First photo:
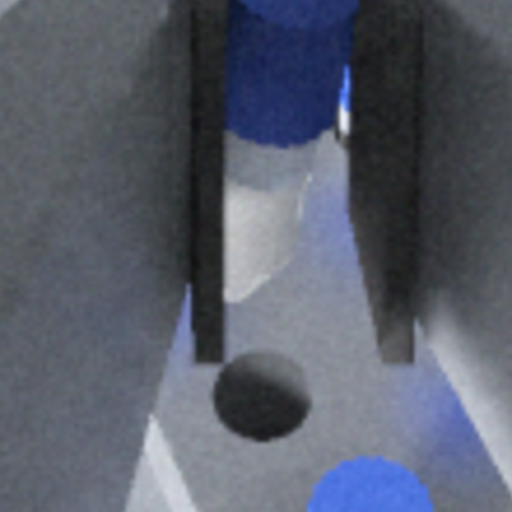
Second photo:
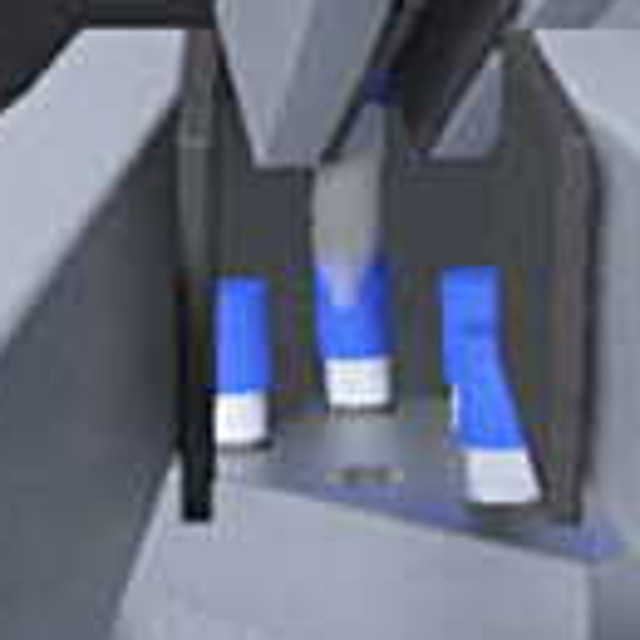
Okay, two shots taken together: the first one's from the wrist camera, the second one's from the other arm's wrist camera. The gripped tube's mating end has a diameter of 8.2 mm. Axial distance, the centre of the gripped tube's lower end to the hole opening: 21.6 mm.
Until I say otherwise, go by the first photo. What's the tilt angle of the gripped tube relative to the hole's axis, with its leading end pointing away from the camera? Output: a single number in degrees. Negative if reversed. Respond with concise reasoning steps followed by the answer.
Leading end at (234, 293)
30 mm back along its center line: (282, 52)
If it were straight, that would be at (220, 98)
The difference has a component of 47.1 px farther from the camera
At about 10.79 px/mm, that's 47.1 / 10.79 = 4.4 mm
Its rear end leans asin(4.4 / 30) = 8° that way, so its leading end points closer to the camera
Final answer: -8

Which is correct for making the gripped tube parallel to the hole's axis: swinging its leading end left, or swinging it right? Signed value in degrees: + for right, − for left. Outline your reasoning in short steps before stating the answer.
Leading end at (234, 293)
30 mm back along its center line: (282, 52)
If it were straight, that would be at (220, 98)
The difference has a component of 65.4 px right
At about 13.15 px/mm, that's 65.4 / 13.15 = 5.0 mm
Its rear end leans asin(5.0 / 30) = 10° that way, so its leading end points left
Final answer: 10
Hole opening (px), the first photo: (262, 395)
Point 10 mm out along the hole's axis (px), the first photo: (259, 345)
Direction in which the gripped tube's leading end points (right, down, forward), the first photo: [-0.11, 0.71, 0.70]
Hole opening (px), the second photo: (362, 476)
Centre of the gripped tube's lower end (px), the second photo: (343, 307)
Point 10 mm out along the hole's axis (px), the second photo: (358, 396)
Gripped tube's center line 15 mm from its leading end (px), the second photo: (347, 184)
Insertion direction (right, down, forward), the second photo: [0.06, 0.99, 0.13]
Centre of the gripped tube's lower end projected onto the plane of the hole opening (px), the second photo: (351, 480)
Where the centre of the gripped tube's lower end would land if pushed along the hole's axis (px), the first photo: (242, 405)

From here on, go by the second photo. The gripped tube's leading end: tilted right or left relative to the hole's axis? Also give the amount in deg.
5 degrees left

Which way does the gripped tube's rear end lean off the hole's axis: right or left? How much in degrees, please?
5 degrees right

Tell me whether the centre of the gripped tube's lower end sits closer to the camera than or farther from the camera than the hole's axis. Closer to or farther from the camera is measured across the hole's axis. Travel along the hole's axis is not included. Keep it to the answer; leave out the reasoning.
Closer

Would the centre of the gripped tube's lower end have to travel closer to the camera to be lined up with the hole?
No
